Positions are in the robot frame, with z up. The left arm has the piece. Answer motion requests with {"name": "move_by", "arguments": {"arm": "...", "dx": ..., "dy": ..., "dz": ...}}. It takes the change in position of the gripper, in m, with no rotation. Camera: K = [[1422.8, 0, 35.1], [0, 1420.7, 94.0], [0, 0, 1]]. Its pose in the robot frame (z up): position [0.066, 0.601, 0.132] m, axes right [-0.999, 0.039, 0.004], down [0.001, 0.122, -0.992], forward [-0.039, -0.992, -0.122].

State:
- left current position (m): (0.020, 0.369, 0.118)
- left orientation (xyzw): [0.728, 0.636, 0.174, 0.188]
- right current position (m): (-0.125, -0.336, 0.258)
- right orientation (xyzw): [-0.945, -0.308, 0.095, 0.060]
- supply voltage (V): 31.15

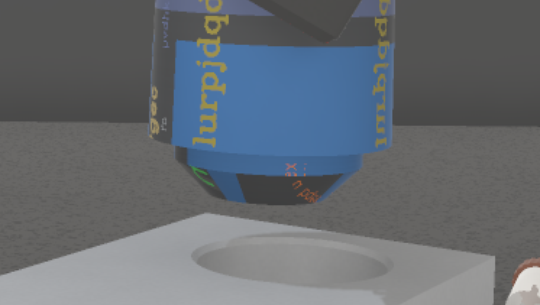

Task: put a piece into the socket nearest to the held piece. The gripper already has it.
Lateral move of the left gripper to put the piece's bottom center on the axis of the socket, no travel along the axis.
{"name": "move_by", "arguments": {"arm": "left", "dx": -0.004, "dy": 0.002, "dz": 0.000}}
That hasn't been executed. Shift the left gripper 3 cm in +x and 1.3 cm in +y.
{"name": "move_by", "arguments": {"arm": "left", "dx": 0.030, "dy": 0.013, "dz": 0.000}}
